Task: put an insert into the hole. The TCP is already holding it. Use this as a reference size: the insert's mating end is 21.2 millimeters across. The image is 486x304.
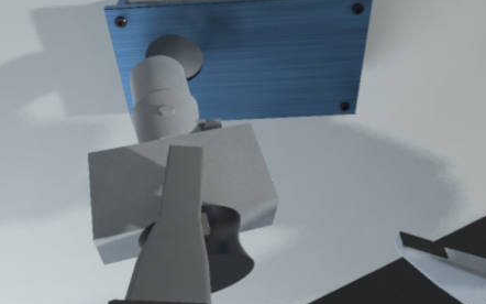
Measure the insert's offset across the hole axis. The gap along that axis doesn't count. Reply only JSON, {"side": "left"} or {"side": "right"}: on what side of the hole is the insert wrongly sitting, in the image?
{"side": "left"}

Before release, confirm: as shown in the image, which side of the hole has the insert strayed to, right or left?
Left

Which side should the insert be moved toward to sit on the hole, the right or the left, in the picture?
right

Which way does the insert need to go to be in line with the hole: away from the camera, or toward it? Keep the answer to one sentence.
It needs to go toward the camera.

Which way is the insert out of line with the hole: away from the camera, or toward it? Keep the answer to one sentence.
It is out of line away from the camera.

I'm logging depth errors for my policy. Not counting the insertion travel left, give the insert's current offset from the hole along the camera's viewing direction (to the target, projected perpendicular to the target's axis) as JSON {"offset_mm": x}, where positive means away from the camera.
{"offset_mm": 3.2}

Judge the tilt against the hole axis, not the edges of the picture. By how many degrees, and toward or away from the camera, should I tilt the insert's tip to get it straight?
8 degrees, away from the camera.

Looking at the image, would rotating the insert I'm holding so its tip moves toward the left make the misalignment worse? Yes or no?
Yes

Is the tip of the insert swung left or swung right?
It's swung left.

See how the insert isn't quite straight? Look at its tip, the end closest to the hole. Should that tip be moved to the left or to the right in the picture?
Right
